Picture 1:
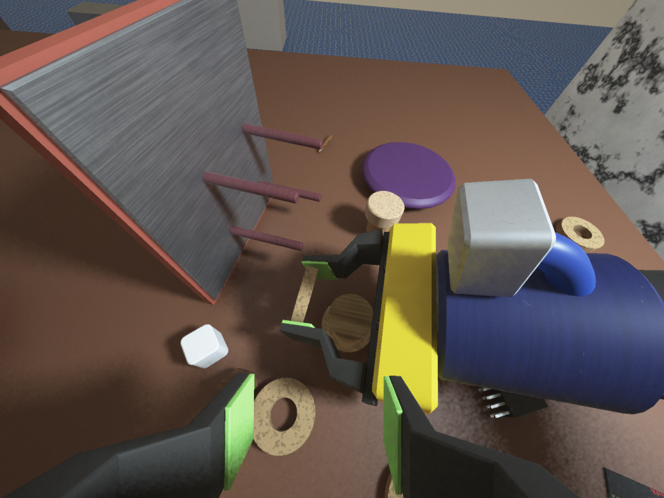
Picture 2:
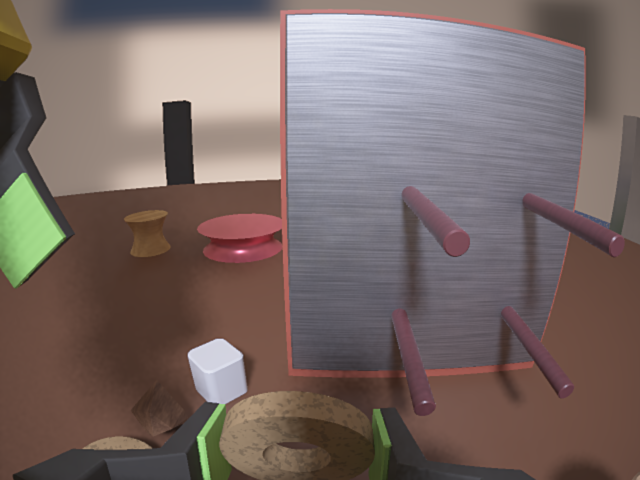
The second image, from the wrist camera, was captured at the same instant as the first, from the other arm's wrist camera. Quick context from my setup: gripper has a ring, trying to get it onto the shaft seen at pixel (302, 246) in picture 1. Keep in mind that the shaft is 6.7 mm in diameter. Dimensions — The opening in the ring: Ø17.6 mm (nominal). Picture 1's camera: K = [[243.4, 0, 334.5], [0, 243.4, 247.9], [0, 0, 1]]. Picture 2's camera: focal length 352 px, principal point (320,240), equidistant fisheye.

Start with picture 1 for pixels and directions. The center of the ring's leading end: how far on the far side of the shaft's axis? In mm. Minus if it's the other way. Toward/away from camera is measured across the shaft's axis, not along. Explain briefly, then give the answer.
Picture 1: leading end at (298,294), shaft at (302,246)
Picture 2: leading end at (298,434), shaft at (425,409)
Let g be the gap along the axis, d the offset away from picture 1's camera, and s the offset downward in picture 1
s ≈ 33.0 mm
In picture 1 it looks 5.5 mm out along the axis: 0.98 g + 0.2 d - 0.02 s = 5.5
In picture 2 it looks -1.0 mm out along the axis: 0.75 g + 0.66 d + 0.06 s = -1.0
Solving: g = 9.4 mm, d = -15.2 mm
Answer: -15.2
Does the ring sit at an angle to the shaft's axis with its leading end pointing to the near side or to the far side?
near side
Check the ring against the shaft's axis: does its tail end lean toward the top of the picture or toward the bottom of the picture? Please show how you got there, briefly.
Leading end at (298,294)
10 mm back along its center line: (313,298)
If it were straight, that would be at (313,298)
The difference has a component of 0.5 px toward the bottom of the picture
At about 1.53 px/mm, that's 0.5 / 1.53 = 0.3 mm
Its tail end leans asin(0.3 / 10) = 2° that way, so its leading end points toward the top of the picture
Answer: down
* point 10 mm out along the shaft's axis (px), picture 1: (315,249)
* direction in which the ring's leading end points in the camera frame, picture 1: [-0.96, -0.28, -0.06]
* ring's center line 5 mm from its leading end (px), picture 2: (297,449)
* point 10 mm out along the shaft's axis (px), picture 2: (431,434)
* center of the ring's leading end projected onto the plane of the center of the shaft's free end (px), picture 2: (301,410)
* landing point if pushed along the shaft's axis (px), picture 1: (285,291)
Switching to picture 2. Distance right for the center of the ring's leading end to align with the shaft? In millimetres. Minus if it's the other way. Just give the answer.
36.1
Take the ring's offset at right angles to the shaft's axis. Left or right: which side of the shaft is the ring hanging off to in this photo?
left
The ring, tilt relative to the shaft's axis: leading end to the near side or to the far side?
near side
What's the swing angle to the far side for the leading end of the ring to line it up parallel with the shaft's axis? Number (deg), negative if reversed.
8
